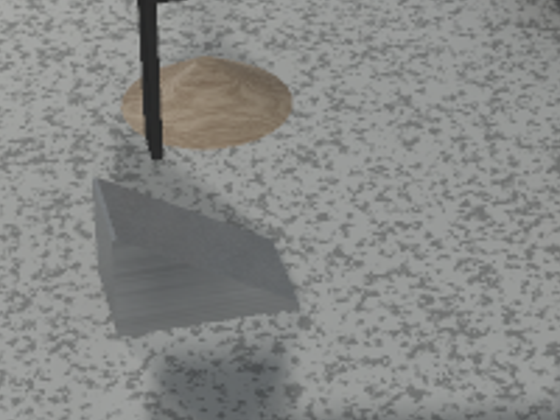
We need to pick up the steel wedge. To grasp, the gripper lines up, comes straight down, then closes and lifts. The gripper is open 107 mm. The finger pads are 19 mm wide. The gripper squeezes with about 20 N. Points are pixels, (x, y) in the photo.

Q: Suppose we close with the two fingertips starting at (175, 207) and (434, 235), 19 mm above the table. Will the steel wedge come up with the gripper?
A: No
